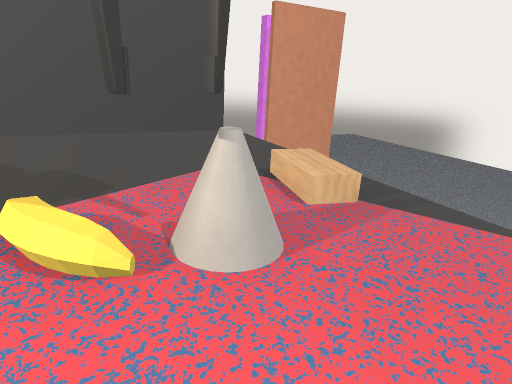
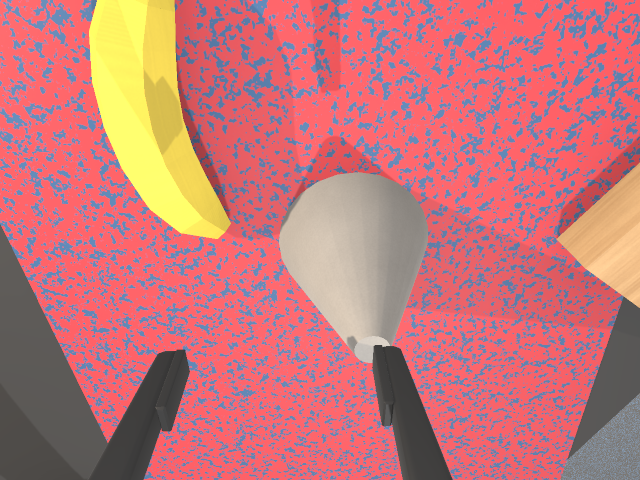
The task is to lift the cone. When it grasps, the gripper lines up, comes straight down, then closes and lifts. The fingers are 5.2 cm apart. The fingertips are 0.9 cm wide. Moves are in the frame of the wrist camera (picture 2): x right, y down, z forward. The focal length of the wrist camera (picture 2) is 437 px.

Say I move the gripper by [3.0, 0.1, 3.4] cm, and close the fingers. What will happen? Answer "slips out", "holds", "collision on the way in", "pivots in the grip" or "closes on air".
holds
